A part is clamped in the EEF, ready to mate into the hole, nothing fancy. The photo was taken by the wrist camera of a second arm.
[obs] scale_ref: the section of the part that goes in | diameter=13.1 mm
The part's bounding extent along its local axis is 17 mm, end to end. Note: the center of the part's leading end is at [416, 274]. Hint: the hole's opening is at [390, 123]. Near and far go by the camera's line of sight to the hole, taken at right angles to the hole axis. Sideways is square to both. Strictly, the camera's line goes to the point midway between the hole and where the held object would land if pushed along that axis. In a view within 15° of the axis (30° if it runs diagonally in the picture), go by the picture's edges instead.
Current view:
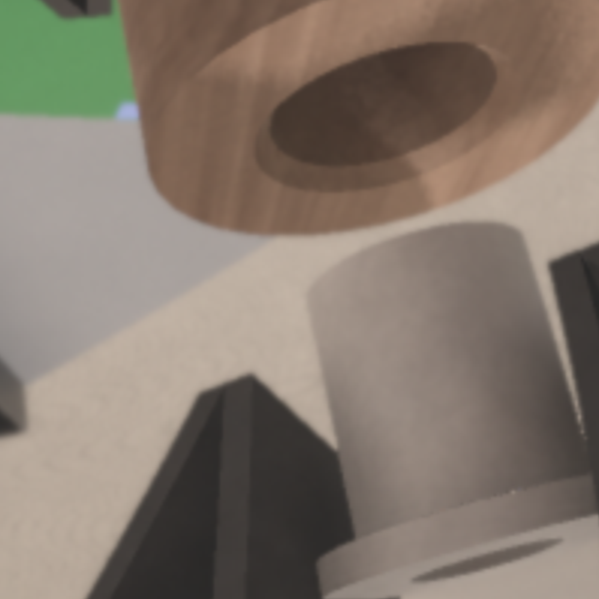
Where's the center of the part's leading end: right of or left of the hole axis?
left
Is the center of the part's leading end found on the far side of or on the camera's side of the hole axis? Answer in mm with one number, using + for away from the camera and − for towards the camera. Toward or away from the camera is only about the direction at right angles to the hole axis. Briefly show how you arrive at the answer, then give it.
Leading end at [416, 274], hole at [390, 123]
Gap along the axis ≈ 8.1 mm
Pushed straight in, it lands at [382, 152]
Its miss has a component of 25.2 px away from the camera
Scale that way ≈ 7.72 px/mm
Offset = 25.2 / 7.72 = 3.3 mm
=> 3.3
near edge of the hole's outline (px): [373, 65]
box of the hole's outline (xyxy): [274, 55, 502, 182]
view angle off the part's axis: 70 degrees
